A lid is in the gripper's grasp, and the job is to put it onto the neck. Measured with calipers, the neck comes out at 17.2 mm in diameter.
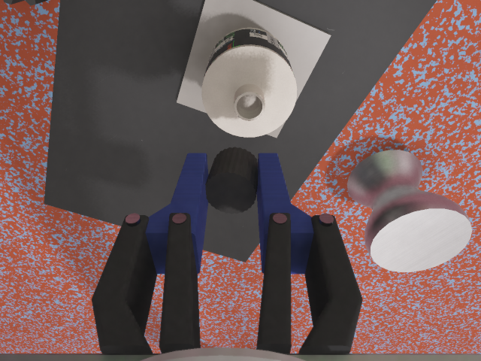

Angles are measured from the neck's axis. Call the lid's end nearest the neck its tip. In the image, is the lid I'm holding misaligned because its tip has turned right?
Yes

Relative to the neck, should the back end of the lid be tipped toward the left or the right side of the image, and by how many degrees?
Toward the right side, 6 degrees

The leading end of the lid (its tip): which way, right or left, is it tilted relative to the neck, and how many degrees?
Right, 6°

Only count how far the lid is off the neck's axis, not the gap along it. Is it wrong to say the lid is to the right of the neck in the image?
Yes

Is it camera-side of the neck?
No.

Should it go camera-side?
Yes.
